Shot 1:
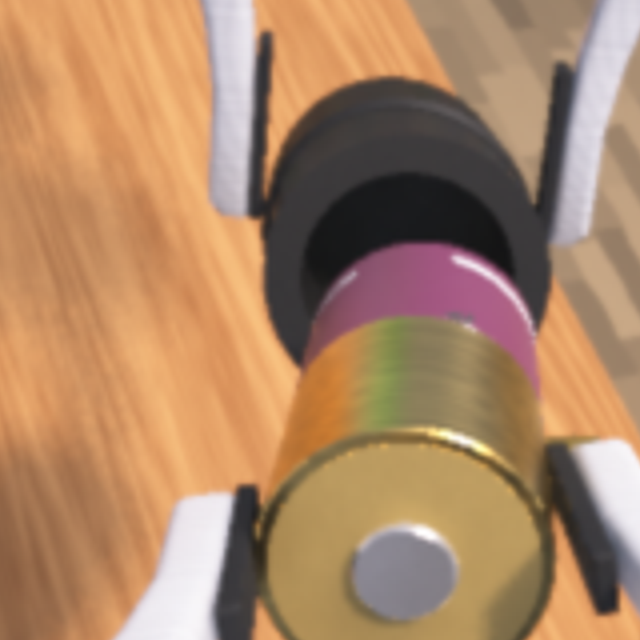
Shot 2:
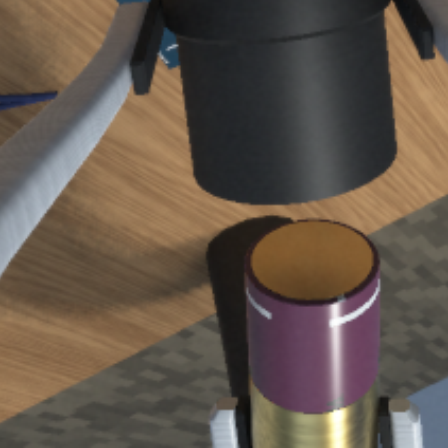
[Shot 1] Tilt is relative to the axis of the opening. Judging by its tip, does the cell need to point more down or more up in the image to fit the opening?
down
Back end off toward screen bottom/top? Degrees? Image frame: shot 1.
Toward screen bottom, 6°
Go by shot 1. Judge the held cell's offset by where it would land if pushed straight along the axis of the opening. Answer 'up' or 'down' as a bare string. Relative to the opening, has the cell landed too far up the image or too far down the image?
down
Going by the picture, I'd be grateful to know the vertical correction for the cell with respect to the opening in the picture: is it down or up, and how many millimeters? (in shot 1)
Up, 3.2 mm
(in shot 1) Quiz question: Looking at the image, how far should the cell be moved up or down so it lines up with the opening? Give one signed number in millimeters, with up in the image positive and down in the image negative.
+3.2 mm
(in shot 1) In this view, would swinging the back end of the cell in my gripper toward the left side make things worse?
Yes
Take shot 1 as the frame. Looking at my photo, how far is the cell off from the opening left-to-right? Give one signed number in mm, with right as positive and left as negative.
+0.7 mm
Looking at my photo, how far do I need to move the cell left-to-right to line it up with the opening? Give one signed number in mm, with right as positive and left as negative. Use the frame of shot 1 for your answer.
-0.7 mm
